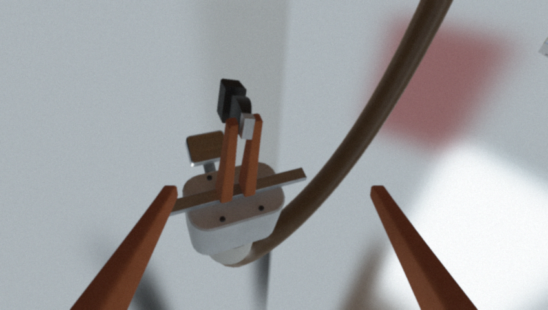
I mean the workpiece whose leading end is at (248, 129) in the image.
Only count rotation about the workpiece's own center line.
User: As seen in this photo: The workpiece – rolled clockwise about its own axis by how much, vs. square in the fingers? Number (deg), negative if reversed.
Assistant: 13
